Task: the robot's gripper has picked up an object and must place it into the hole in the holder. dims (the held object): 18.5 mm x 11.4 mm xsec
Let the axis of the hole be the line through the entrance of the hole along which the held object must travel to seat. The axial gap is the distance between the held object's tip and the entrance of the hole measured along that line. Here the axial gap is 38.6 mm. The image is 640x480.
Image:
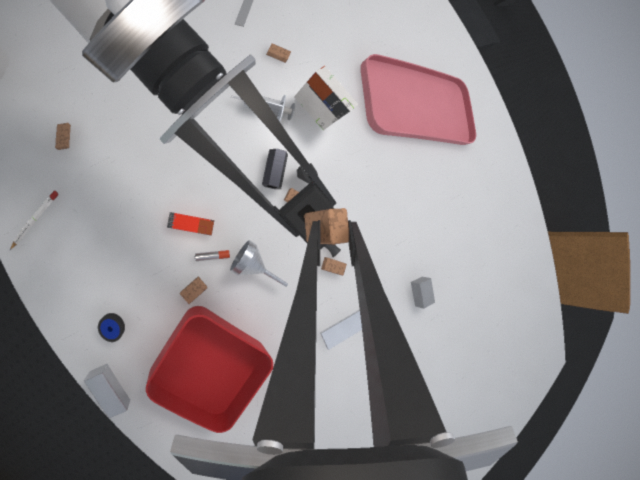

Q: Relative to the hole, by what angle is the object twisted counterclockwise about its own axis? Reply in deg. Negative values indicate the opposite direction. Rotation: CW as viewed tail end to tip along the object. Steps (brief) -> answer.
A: Across its tip, its midline runs from (312, 213) to (315, 241)
Matched to the hole, that would run from (304, 217) to (322, 237)
So it's rolled about 39° clockwise
=> -39
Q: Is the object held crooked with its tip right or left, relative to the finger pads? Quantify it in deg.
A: left, 25 deg
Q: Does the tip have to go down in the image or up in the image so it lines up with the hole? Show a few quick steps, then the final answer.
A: Tip at (313, 227), hole at (310, 217)
Gap along the axis ≈ 38.6 mm
Pushed straight in, it lands at (307, 213)
Its miss has a component of 4.4 px up in the image
Scale that way ≈ 1.32 px/mm
Offset = 4.4 / 1.32 = 3.3 mm
=> down
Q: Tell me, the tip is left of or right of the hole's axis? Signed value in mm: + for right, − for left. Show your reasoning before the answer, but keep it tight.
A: Tip at (313, 227), hole at (310, 217)
Gap along the axis ≈ 38.6 mm
Pushed straight in, it lands at (307, 213)
Its miss has a component of 3.5 px left
Scale that way ≈ 1.35 px/mm
Offset = 3.5 / 1.35 = 2.6 mm
=> -2.6
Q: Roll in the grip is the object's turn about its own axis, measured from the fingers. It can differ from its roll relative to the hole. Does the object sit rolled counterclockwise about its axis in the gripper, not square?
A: yes
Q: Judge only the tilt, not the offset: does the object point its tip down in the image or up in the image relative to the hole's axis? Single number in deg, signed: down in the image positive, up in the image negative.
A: +16
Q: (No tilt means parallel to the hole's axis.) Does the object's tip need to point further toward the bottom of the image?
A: No
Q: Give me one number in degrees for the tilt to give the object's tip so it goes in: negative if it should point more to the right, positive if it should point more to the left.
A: -17°
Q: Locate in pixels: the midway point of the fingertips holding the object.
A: (334, 227)
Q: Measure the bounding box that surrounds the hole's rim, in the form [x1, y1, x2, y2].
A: [296, 203, 324, 232]
